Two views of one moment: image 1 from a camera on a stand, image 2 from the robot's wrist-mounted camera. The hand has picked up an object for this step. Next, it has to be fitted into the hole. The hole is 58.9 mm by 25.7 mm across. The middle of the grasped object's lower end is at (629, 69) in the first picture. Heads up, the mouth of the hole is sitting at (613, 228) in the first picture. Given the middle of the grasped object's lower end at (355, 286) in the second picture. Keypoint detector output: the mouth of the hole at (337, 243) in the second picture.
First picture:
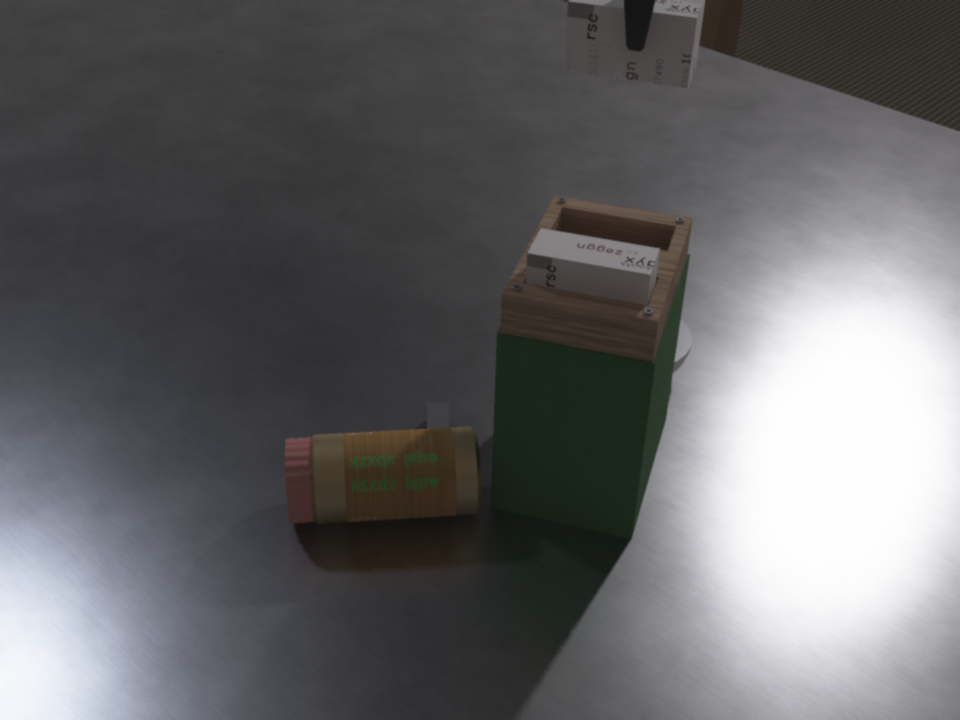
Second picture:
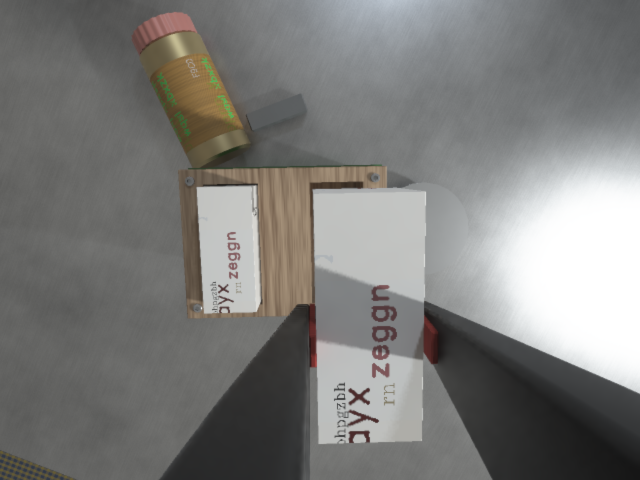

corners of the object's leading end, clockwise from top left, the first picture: (575, 51), (695, 68), (687, 88), (563, 70)
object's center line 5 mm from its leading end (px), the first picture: (631, 59)
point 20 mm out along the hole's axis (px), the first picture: (617, 192)
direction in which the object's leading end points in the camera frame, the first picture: [-0.02, 0.80, 0.59]
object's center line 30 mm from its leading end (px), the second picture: (368, 319)
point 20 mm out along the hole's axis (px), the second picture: (340, 250)
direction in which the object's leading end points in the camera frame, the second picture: [-0.02, -0.14, 0.99]
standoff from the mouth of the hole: 84 mm
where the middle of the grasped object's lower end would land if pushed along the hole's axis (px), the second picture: (337, 243)
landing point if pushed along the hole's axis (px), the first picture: (613, 228)
